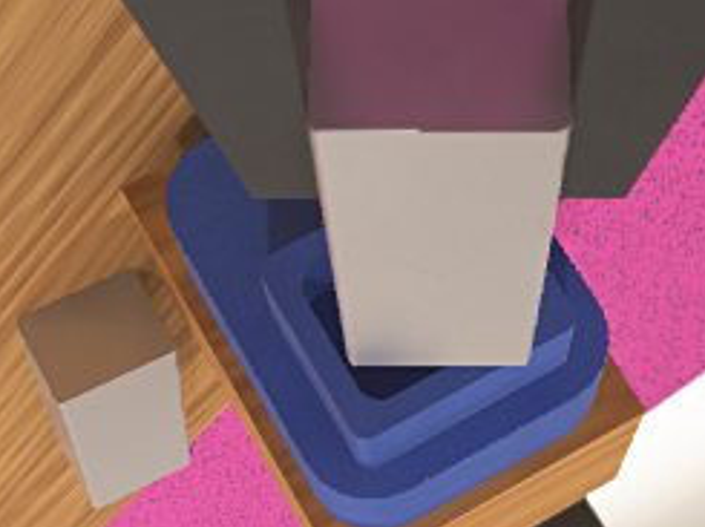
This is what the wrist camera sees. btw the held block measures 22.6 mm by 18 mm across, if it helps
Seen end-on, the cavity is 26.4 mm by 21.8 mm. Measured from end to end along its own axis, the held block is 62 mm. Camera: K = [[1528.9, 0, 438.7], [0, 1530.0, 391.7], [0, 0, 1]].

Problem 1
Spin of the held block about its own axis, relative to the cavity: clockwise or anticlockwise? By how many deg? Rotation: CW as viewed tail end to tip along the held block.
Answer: 30 deg clockwise
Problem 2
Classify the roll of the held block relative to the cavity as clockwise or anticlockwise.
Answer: clockwise
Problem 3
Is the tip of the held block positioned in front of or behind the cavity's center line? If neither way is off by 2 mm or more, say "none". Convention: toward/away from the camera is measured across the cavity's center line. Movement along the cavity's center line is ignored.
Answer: in front
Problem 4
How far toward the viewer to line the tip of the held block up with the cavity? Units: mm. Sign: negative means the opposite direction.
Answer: -4.8
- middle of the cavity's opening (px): (417, 292)
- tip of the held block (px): (438, 298)
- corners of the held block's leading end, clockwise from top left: (349, 231), (527, 231), (530, 366), (347, 366)
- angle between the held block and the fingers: 0 deg
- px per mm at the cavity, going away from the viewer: 7.1
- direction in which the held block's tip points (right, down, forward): [0.00, 0.30, 0.95]
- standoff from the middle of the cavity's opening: 10.3 mm
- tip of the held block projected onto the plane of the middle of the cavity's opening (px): (438, 326)
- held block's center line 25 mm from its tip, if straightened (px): (438, 214)
